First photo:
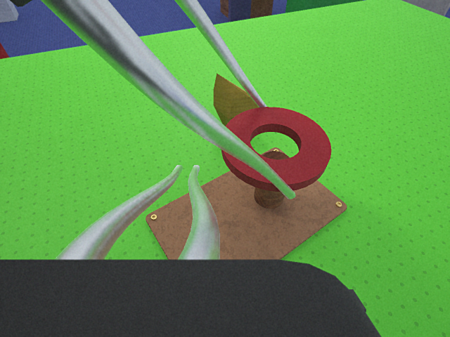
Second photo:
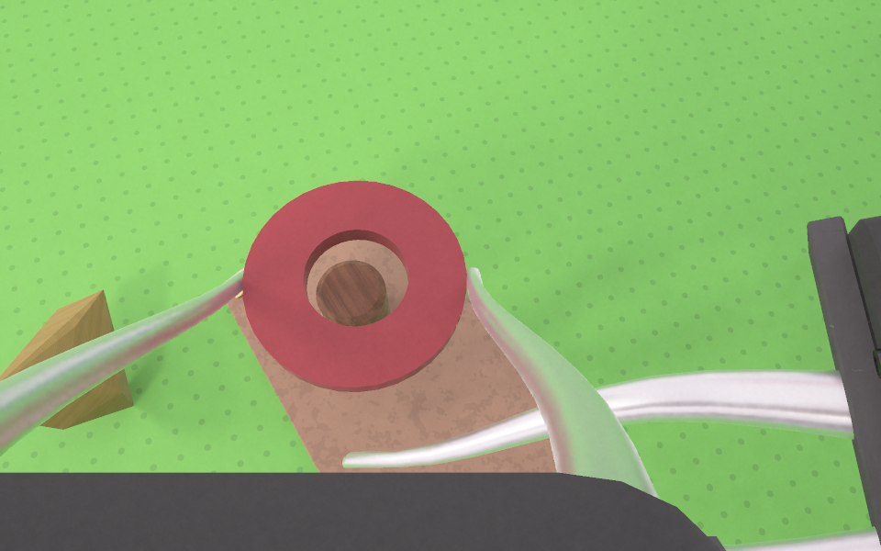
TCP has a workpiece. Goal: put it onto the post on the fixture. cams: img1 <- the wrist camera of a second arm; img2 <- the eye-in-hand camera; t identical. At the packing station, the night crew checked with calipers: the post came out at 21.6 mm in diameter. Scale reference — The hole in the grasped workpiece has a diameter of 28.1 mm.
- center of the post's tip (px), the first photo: (276, 160)
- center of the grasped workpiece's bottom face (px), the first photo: (273, 148)
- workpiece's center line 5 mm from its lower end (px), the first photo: (275, 142)
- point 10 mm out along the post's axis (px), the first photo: (278, 149)
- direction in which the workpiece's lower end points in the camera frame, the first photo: [-0.01, 0.64, 0.77]
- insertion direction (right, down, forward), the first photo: [0.00, 0.67, 0.75]
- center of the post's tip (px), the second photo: (350, 290)
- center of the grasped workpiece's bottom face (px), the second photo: (358, 285)
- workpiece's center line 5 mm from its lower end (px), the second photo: (356, 278)
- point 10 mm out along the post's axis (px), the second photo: (346, 277)
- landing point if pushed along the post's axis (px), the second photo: (363, 302)
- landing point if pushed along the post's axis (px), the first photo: (270, 166)
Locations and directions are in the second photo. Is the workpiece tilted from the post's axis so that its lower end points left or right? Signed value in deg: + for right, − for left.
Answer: -2
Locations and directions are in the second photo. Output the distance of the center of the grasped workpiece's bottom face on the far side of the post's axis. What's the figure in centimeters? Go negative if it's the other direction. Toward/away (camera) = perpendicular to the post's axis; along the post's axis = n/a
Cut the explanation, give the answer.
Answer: -0.52
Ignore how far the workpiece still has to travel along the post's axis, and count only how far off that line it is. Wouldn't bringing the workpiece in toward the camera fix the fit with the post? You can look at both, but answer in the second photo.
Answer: No
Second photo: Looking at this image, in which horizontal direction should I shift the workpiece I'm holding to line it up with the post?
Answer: To the left.
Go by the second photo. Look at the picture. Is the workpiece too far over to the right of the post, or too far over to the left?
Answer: right
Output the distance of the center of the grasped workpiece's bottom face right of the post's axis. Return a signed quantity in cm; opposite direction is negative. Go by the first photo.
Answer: -0.27
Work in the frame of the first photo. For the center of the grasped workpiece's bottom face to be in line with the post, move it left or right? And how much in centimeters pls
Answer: 0.27 cm right
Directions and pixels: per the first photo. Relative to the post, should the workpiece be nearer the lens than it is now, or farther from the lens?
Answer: Farther
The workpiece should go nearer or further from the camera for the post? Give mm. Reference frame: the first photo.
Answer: Further, 5.1 mm.
